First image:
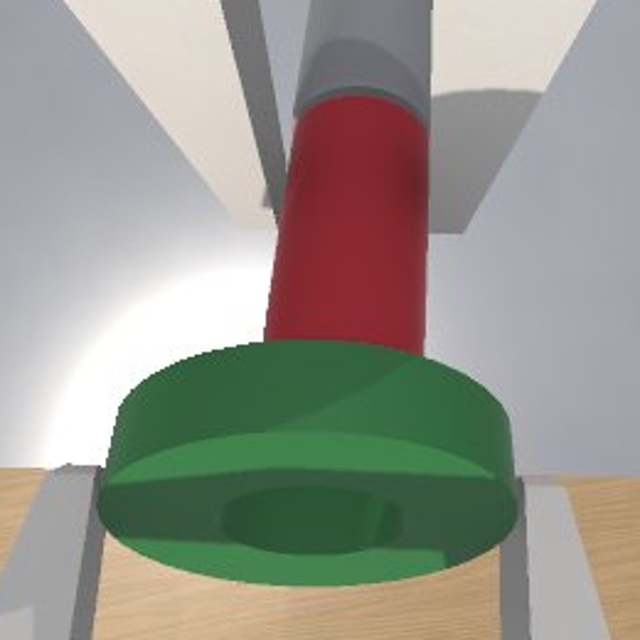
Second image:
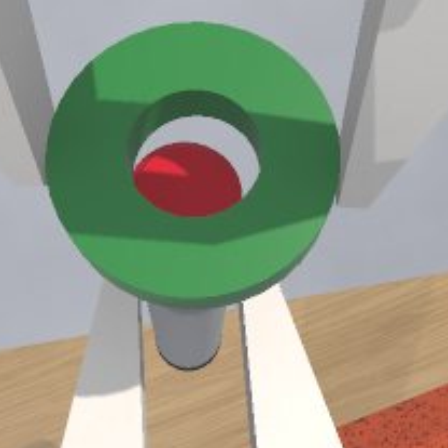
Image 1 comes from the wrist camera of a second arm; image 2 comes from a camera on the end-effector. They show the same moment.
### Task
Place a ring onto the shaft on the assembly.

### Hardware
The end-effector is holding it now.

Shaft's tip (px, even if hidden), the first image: [340, 390]
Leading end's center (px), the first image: [318, 440]
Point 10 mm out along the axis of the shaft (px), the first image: [333, 466]
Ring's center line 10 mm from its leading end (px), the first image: [313, 521]
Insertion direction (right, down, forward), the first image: [0.01, -0.81, 0.58]
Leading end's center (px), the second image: [196, 174]
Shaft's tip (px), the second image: [184, 190]
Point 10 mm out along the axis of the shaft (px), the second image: [184, 168]
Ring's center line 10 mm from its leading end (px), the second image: [194, 152]
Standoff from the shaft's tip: 6.6 mm
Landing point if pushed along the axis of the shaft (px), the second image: [196, 188]
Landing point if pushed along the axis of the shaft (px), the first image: [323, 391]

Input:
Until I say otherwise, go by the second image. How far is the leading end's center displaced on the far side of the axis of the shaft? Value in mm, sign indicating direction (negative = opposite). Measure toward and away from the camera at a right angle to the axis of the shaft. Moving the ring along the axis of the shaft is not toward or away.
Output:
0.4

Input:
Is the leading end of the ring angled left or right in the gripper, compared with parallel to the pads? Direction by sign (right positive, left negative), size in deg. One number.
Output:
-1

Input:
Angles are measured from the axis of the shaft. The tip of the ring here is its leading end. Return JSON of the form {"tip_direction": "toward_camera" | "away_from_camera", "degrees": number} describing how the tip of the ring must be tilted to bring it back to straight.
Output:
{"tip_direction": "toward_camera", "degrees": 3}

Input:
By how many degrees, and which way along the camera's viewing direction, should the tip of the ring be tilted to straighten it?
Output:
3° toward the camera

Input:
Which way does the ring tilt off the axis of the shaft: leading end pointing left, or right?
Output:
Right

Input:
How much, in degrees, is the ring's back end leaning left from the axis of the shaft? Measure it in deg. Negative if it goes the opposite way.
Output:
2
